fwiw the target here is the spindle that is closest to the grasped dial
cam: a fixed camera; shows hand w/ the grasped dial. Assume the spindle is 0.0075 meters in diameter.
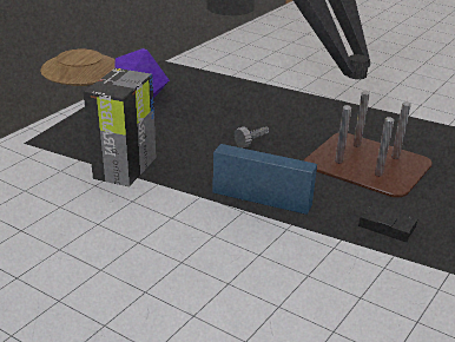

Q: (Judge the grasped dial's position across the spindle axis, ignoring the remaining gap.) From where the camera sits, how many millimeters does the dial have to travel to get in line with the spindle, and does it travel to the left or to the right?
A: 3.4 mm, to the left
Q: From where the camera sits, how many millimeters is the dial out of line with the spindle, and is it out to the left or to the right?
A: 3.4 mm, to the right
